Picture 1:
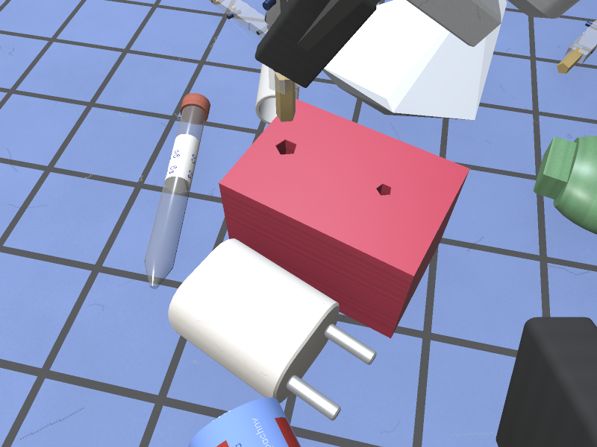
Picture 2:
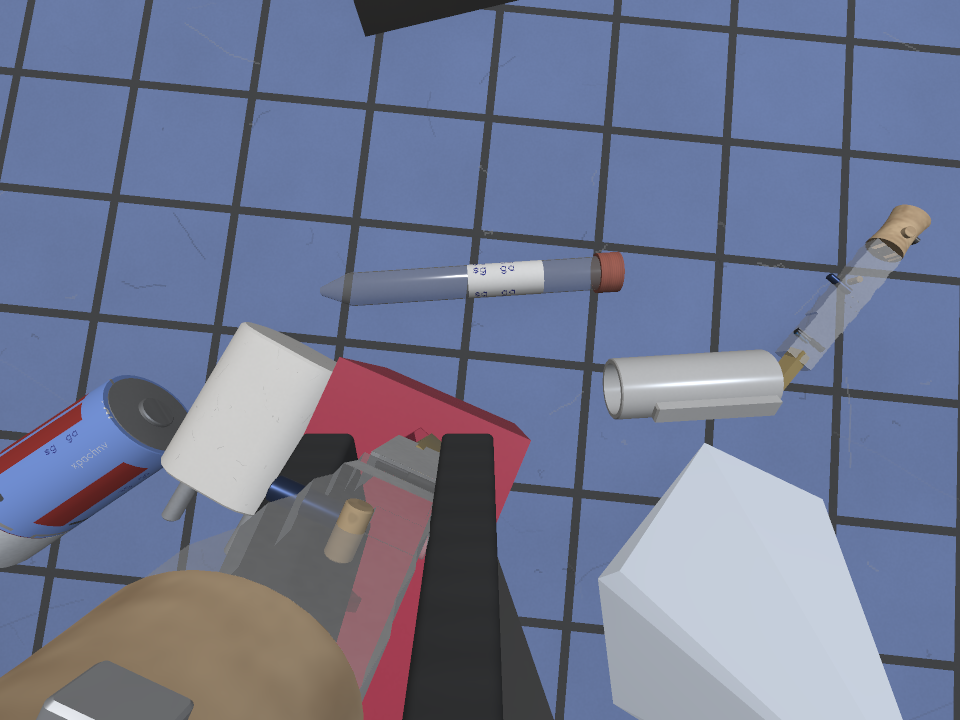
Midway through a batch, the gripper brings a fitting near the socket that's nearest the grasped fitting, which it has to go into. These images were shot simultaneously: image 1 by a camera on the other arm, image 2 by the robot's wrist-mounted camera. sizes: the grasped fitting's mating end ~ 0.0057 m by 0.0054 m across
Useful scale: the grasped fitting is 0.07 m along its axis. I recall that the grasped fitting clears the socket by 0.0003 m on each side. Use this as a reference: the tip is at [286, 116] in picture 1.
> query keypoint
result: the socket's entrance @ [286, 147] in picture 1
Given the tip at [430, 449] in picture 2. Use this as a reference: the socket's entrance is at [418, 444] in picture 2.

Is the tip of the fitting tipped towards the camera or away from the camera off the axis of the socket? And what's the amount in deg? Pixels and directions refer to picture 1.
0°

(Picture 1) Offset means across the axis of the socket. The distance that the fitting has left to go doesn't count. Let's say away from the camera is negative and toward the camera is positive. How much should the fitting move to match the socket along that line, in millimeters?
+4 mm

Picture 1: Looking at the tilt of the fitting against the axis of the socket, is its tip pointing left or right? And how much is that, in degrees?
0°
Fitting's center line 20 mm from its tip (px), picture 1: [284, 60]
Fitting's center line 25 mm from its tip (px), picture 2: [401, 482]
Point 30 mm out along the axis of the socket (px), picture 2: [381, 477]
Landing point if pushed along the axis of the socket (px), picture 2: [436, 442]
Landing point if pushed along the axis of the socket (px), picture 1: [286, 138]
